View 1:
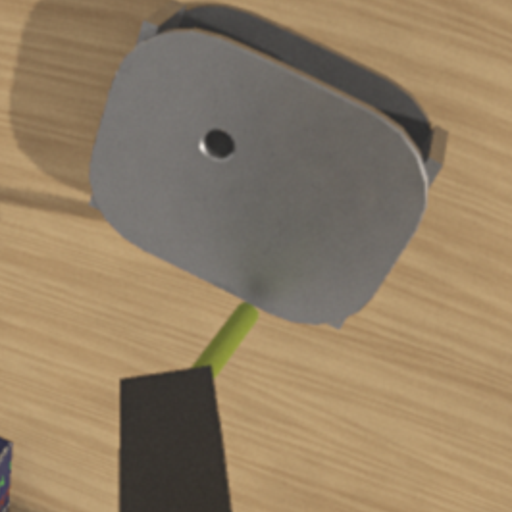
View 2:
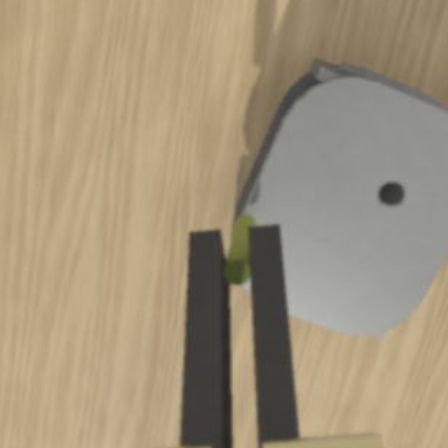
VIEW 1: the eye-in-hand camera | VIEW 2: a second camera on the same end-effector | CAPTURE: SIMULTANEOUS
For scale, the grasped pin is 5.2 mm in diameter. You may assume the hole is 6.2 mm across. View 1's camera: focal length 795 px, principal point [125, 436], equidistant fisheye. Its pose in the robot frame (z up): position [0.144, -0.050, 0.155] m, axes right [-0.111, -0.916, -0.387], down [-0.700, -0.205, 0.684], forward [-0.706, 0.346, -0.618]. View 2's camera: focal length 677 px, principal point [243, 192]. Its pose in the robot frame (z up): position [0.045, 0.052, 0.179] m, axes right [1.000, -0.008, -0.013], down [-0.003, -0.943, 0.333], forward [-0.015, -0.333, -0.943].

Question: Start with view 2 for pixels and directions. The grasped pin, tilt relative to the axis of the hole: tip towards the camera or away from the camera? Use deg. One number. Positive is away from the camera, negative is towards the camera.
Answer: 9

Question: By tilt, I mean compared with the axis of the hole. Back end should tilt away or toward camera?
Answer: away

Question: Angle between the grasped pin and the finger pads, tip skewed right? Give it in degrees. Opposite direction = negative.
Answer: 1

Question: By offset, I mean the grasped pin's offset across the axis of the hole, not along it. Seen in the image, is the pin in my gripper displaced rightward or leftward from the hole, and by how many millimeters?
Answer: Leftward, 36.6 mm
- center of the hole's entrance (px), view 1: [217, 145]
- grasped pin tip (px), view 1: [247, 312]
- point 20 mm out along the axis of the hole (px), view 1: [183, 192]
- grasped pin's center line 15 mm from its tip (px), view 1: [216, 355]
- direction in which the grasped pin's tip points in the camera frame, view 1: [0.52, -0.67, 0.54]
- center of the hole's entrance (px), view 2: [391, 194]
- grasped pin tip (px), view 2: [245, 224]
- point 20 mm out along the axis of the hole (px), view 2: [409, 225]
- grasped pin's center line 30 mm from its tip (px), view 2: [239, 258]
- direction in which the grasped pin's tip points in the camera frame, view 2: [0.04, -0.19, 0.98]
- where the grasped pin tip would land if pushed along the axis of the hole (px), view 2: [245, 218]
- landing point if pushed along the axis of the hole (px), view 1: [252, 302]

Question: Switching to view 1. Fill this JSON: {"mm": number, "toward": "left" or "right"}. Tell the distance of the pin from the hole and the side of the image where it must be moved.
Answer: {"mm": 21.9, "toward": "left"}

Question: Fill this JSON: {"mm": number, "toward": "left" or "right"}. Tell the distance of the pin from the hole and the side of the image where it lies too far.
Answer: {"mm": 21.9, "toward": "right"}
